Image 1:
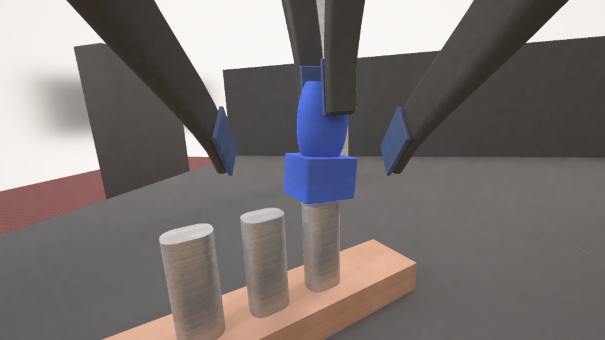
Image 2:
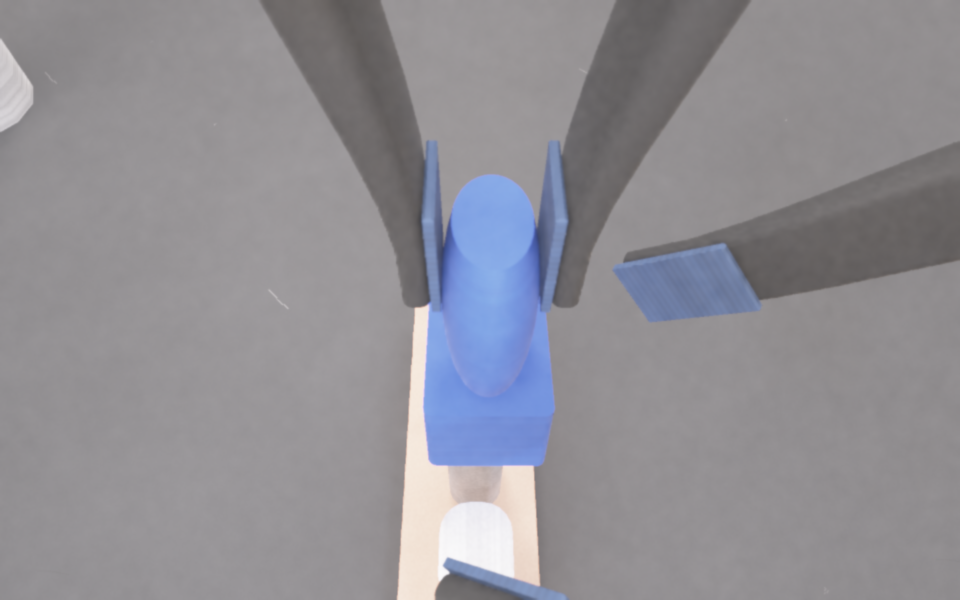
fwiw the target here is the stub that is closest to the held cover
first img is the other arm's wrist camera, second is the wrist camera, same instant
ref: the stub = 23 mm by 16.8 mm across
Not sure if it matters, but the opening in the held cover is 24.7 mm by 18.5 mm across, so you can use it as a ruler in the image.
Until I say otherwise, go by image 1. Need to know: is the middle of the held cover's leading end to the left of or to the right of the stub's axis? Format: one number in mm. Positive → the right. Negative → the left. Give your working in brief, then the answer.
Leading end at [318, 194], stub at [320, 201]
Gap along the axis ≈ 5.2 mm
Pushed straight on, it lands at [318, 203]
Its miss has a component of 2.0 px to the left
Scale that way ≈ 1.67 px/mm
Offset = 2.0 / 1.67 = 1.2 mm
Final answer: -1.2
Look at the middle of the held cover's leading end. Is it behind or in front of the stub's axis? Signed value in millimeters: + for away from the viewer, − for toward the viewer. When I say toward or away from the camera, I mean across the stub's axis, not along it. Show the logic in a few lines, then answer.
Image 1: leading end at [318, 194], stub at [320, 201]
Image 2: leading end at [485, 403], stub at [475, 401]
Let g be the gap along the axis, d the offset away from image 1's camera, and s the offset to the right in image 1
s ≈ -1.2 mm
In image 1 it looks 3.7 mm out along the axis: 0.94 g + 0.34 d = 3.7
In image 2 it looks 2.4 mm across the axis (right is positive): -0.84 d + 0.54 s = 2.4
Solving: g = 5.2 mm, d = -3.6 mm
Final answer: -3.6
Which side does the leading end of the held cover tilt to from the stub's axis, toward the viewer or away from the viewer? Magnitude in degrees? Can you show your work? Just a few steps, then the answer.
If it were straight, the held cover would be seen about 72° from end-on
It's seen about 75° from end-on
Its upper end leans 75 - 72 = 3° away from the viewer, so its leading end points toward the viewer
Final answer: 3 degrees toward
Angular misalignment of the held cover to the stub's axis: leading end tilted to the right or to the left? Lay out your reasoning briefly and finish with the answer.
Leading end at [318, 194]
30 mm back along its center line: [321, 143]
If it were straight, that would be at [316, 144]
The difference has a component of 4.9 px to the right
At about 1.77 px/mm, that's 4.9 / 1.77 = 2.8 mm
Its upper end leans asin(2.8 / 30) = 5° that way, so its leading end points to the left
Final answer: left
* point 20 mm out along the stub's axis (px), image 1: [319, 168]
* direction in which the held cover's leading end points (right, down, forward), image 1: [-0.06, 0.98, 0.17]
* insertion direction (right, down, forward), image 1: [0.04, 0.97, 0.22]
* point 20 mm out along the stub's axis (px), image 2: [476, 365]
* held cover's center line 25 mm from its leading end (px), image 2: [487, 345]
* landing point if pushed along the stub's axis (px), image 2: [485, 412]
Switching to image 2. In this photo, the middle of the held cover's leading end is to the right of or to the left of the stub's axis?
right
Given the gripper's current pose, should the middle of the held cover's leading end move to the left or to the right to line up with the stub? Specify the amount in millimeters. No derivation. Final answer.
2.4 mm left
